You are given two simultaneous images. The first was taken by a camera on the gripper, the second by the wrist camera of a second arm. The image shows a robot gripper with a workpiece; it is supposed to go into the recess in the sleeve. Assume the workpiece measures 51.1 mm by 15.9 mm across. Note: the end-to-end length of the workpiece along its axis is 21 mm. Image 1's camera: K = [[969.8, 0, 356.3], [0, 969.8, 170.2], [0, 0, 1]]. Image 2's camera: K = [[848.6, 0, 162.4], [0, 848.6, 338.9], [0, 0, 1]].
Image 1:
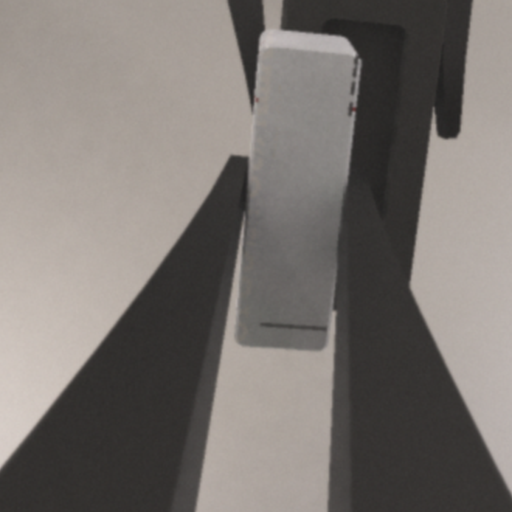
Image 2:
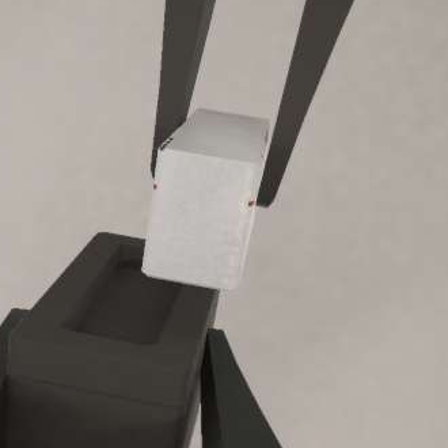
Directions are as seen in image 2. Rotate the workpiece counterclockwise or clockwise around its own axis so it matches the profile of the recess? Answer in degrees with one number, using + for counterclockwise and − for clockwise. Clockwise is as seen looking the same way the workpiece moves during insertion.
0
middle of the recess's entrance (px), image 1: (351, 155)
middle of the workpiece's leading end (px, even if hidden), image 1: (292, 172)
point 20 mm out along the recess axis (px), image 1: (361, 182)
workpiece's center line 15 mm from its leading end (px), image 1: (294, 195)
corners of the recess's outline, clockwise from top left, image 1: (322, 17), (409, 26), (377, 283), (295, 277)
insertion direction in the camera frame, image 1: [-0.09, -0.25, 0.96]
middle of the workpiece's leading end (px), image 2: (205, 242)
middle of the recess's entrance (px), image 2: (135, 287)
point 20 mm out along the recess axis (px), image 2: (149, 185)
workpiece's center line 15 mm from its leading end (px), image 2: (218, 163)
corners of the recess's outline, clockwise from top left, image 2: (120, 243), (194, 256), (155, 347), (57, 328)
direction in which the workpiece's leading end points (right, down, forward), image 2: [-0.14, 0.91, 0.39]
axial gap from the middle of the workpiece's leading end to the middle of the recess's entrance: 0.0107 m
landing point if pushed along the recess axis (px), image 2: (196, 295)
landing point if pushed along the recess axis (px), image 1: (290, 158)
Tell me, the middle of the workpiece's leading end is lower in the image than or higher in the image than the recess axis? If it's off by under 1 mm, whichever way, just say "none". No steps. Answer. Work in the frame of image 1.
none
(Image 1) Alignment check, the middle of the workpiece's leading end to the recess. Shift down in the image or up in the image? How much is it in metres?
0.0004 m up
